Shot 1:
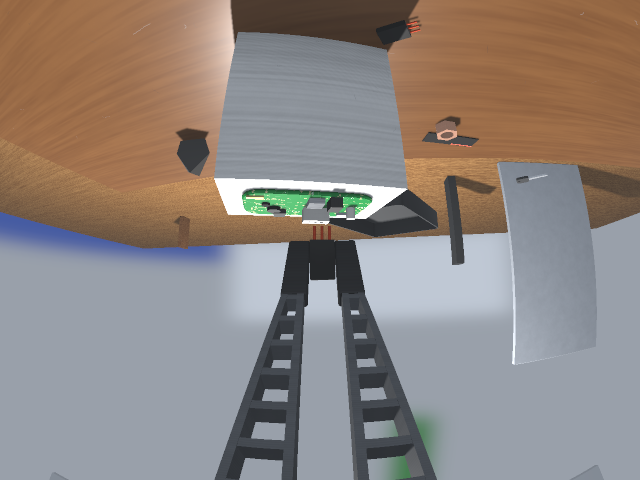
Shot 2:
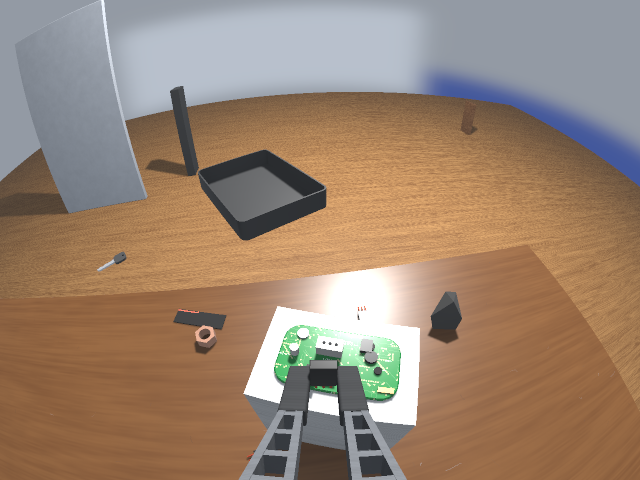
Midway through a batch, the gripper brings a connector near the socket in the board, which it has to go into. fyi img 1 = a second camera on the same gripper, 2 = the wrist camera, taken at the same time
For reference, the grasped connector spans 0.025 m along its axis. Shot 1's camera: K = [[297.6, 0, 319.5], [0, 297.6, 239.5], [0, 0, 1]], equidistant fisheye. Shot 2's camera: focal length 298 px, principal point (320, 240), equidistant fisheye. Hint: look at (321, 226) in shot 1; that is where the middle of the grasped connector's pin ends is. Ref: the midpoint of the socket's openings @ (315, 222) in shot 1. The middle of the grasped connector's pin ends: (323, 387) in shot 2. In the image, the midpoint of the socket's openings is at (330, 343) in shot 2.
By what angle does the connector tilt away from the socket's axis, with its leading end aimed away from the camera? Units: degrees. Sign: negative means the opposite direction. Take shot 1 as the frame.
0
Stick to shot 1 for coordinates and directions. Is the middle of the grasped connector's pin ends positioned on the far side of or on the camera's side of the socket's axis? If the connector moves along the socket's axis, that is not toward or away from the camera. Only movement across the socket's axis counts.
camera's side
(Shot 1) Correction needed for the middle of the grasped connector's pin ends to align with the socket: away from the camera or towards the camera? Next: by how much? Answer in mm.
away, 30.4 mm
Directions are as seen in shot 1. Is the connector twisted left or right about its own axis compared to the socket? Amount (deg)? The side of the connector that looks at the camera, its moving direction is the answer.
left, 12°
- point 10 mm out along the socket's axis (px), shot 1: (315, 239)
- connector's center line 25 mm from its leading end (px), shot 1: (322, 279)
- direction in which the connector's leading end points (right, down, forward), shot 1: [-0.01, -0.98, 0.17]
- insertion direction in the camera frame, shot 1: [-0.01, -0.98, 0.17]
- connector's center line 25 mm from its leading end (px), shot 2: (323, 364)
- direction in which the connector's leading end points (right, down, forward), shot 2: [0.01, 0.77, 0.64]
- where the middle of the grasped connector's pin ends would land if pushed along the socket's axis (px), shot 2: (323, 393)
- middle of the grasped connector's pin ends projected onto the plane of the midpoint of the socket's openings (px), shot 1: (321, 207)
